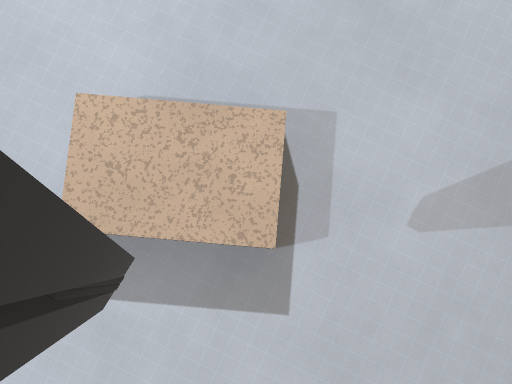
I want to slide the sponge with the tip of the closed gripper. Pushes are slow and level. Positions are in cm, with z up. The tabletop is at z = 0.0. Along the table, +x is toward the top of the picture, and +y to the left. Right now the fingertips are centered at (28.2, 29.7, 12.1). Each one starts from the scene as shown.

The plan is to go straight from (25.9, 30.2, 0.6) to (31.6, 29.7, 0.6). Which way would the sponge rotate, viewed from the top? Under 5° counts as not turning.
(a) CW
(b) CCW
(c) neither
c

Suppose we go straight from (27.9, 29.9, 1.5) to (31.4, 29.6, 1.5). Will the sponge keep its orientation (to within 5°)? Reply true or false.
true

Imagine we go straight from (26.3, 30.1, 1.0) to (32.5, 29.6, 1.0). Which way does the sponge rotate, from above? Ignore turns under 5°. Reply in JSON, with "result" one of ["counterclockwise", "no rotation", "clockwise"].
{"result": "no rotation"}

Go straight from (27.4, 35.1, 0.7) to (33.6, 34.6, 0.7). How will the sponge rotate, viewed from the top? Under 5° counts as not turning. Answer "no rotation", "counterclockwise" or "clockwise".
clockwise

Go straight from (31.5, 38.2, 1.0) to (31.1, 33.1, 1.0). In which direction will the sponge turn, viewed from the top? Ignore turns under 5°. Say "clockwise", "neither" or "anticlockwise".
anticlockwise

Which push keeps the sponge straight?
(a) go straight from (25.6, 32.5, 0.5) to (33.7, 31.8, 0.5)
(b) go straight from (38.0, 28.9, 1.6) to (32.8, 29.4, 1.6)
(b)

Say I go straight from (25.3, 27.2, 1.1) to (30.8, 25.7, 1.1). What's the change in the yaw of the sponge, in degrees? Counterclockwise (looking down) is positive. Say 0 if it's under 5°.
20

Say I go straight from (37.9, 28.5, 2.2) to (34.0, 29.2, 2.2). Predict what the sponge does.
It slides along with almost no turn.
